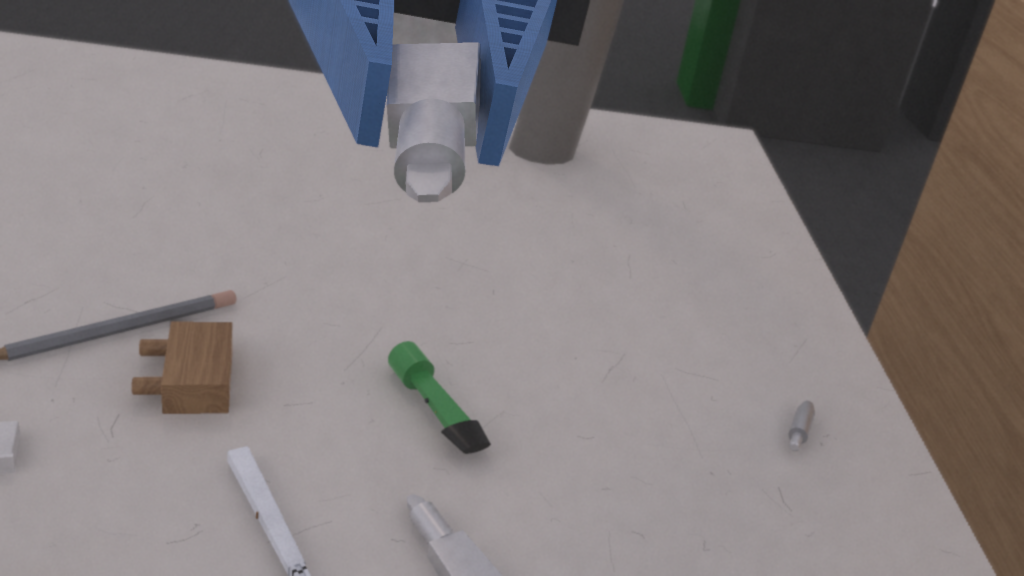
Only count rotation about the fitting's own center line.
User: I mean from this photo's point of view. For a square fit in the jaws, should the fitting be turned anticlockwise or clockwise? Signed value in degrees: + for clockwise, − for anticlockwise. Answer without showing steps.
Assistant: 13
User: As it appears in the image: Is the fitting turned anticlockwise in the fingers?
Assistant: Yes
